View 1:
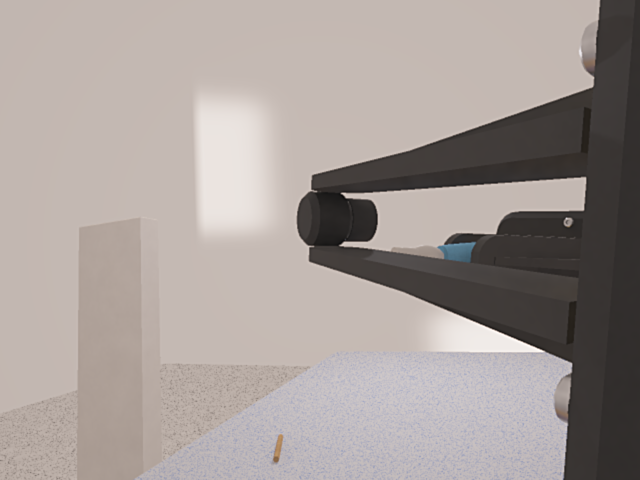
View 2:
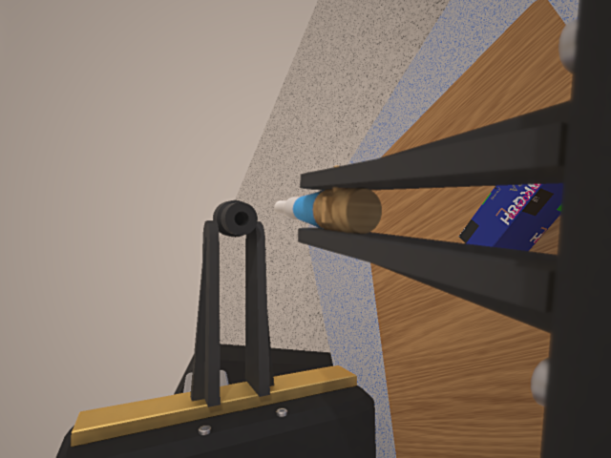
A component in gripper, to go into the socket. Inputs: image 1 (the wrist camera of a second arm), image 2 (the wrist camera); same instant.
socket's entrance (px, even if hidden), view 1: [366, 220]
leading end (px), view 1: [393, 254]
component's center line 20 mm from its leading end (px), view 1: [435, 256]
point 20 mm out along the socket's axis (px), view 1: [412, 222]
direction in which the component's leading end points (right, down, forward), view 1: [-0.93, -0.06, -0.36]
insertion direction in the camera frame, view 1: [-0.92, -0.01, -0.39]
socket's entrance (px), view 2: [241, 218]
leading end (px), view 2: [280, 207]
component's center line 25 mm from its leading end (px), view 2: [307, 208]
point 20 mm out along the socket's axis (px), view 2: [254, 218]
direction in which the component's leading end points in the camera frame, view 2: [-0.46, -0.07, 0.88]
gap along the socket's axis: 15.9 mm
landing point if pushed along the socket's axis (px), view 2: [268, 208]
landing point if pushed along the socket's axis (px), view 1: [358, 254]
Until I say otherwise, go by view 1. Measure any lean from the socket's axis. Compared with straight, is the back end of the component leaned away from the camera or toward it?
Toward the camera
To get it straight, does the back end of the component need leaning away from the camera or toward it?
Away from the camera
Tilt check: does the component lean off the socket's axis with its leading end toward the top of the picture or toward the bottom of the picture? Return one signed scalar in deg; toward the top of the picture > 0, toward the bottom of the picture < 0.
3
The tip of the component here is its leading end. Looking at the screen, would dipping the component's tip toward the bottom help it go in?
Yes
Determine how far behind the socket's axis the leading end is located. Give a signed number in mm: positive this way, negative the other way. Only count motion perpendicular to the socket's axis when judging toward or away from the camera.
5.9
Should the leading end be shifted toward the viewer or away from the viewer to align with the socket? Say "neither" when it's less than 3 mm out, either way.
toward
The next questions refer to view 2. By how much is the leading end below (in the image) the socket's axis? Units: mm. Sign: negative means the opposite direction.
-4.2
